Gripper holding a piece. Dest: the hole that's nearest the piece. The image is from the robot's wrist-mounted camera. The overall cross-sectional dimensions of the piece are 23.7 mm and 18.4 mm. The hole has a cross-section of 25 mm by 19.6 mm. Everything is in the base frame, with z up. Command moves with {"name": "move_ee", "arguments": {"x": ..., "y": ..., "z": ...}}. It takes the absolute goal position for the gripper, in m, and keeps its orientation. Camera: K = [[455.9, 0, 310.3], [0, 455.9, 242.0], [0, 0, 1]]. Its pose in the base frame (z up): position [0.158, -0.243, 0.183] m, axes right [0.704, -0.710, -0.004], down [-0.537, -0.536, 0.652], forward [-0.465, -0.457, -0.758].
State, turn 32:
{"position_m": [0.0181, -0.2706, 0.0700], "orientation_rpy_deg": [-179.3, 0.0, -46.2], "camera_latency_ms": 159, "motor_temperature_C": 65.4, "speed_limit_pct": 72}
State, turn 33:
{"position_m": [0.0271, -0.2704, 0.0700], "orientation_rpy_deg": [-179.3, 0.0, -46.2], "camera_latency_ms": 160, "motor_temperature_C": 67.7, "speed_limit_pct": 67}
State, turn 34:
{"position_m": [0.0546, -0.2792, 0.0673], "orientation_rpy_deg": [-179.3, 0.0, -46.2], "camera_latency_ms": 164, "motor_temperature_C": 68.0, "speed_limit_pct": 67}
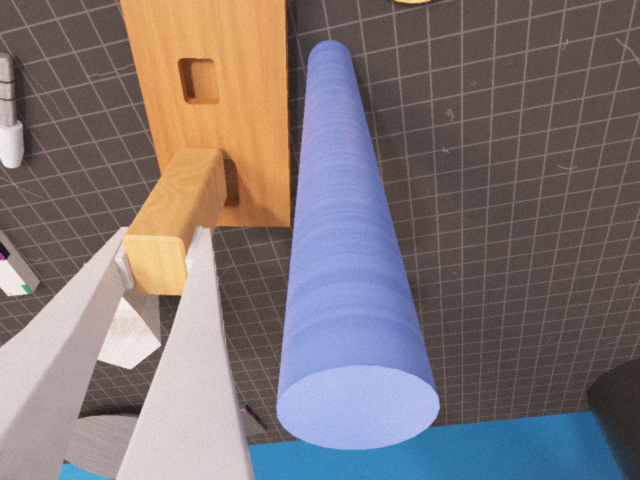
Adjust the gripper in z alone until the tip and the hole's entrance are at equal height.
{"name": "move_ee", "arguments": {"x": 0.0546, "y": -0.2792, "z": 0.0627}}

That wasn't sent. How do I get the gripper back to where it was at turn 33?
{"name": "move_ee", "arguments": {"x": 0.0271, "y": -0.2704, "z": 0.0700}}
